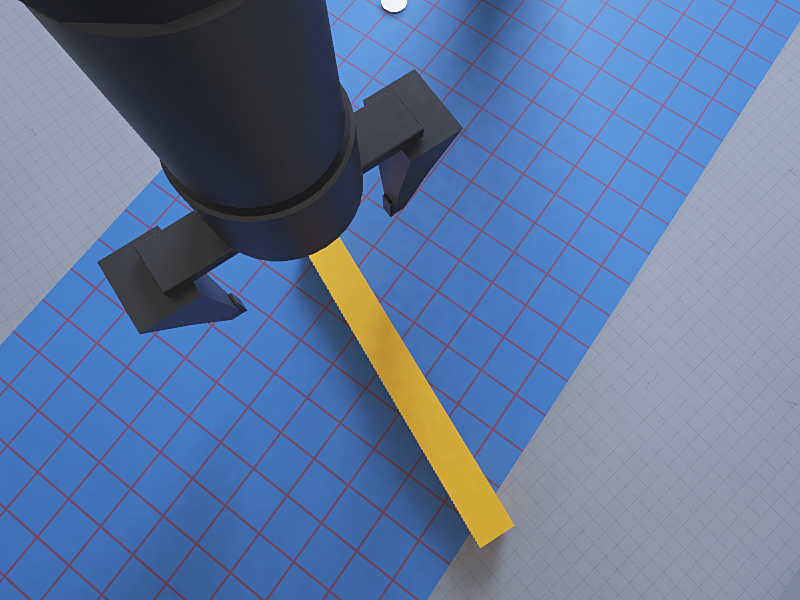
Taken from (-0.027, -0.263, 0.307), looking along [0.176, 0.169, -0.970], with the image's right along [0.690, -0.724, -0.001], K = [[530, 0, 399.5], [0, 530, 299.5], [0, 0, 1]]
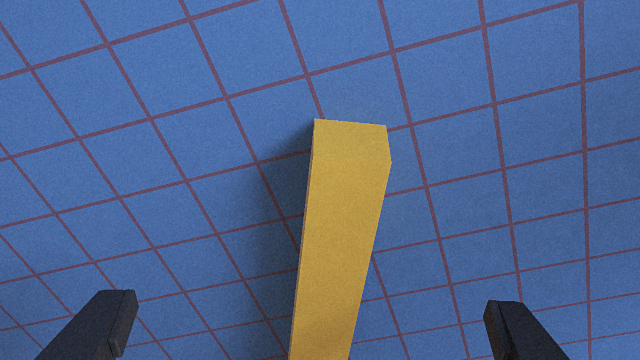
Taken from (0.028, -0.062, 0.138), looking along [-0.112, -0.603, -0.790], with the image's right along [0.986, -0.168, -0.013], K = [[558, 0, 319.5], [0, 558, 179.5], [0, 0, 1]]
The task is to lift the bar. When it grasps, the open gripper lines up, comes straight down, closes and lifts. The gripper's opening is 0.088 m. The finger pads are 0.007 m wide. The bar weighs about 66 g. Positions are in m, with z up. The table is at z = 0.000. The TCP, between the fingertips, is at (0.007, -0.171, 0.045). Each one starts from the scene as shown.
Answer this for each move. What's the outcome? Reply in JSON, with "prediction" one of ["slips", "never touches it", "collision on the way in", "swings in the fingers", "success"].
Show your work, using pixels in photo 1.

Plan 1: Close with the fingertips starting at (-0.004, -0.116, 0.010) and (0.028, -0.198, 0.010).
Open fingertips: (248, 227) and (384, 281)
Their height above the table: 0.010 m
Way in: clear.
The fingers overlap it by 0.008 m from their tips.
They meet a corner or a slope.
That's too steep for friction to hold.
Answer: {"prediction": "slips"}

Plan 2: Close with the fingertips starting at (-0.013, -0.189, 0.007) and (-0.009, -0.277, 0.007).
Open fingertips: (324, 322) and (441, 425)
Their height above the table: 0.007 m
Way in: a finger hits the bar at (448, 423).
Answer: {"prediction": "collision on the way in"}

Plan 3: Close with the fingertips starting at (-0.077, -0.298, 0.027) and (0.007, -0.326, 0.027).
Open fingertips: (381, 559) and (537, 471)
Their height above the table: 0.027 m
Way in: clear.
Between the pads: nothing. They close 0.009 m short of it.
Answer: {"prediction": "never touches it"}
